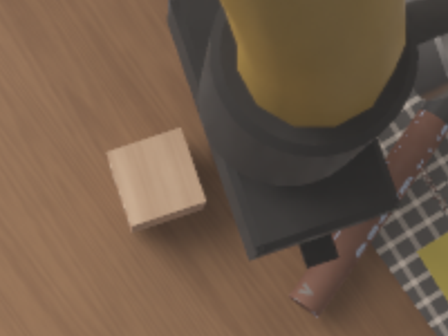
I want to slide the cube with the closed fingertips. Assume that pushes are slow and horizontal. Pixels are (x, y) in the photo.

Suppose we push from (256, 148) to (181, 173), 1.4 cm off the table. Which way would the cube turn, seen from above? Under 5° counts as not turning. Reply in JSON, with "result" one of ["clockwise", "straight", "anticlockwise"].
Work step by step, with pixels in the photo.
In the photo, it goes mostly left.
The center of mass is at (155, 181).
The push's line passes through the center of mass.
Pushing left, through the center of mass, slides it with almost no turn.
Answer: {"result": "straight"}
